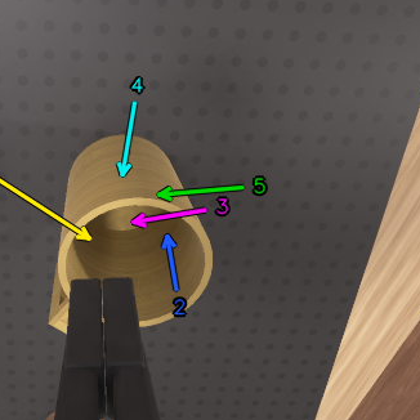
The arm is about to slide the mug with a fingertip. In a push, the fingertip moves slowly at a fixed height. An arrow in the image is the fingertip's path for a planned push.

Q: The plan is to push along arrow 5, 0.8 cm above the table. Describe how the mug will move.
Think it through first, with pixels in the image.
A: The push goes from (242, 187) to (159, 194).
In the image, it goes mostly left.
The center of mass is at (119, 221). Projected to the push's height, it's at (116, 197).
The push's line passes through the center of mass.
Pushing left, through the center of mass, slides it with almost no turn.
Answer: It slides along with almost no turn.
